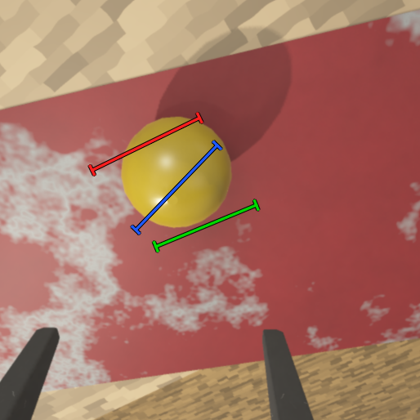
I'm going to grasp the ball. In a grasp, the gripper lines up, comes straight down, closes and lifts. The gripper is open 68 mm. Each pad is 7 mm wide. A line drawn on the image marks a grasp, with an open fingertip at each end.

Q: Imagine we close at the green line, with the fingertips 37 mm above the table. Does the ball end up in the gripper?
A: No
